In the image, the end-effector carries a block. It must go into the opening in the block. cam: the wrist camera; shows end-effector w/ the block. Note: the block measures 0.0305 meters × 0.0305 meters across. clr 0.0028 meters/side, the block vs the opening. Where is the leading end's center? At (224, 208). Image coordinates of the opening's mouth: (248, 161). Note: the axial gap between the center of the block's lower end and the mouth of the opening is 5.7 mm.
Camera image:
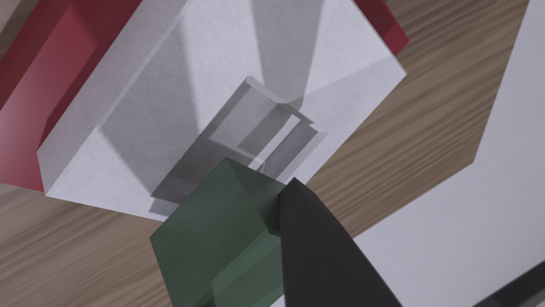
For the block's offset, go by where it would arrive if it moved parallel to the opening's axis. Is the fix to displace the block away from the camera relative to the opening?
No

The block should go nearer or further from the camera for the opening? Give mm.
Nearer, 4.9 mm.

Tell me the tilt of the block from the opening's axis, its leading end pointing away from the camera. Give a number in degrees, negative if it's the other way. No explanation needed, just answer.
-1.3

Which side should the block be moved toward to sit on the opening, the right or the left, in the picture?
right

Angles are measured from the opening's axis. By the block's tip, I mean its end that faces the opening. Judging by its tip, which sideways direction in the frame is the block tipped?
Right

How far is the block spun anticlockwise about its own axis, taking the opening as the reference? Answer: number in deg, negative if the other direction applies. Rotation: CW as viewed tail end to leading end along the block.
-1.2
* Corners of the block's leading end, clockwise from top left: (224, 157), (288, 186), (225, 248), (152, 233)
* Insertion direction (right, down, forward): [-0.48, -0.61, 0.62]
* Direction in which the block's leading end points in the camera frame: [-0.45, -0.65, 0.61]
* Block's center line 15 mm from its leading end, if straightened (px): (248, 249)
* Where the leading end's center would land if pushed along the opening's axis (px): (216, 195)
